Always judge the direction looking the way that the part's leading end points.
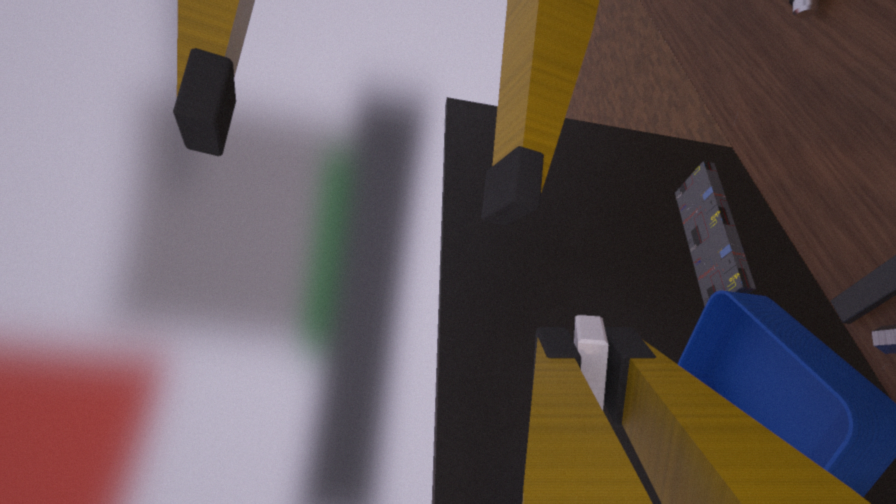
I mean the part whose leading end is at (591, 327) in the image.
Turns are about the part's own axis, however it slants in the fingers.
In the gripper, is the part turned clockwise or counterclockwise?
counterclockwise

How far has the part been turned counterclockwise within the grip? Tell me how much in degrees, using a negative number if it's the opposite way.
+11.8
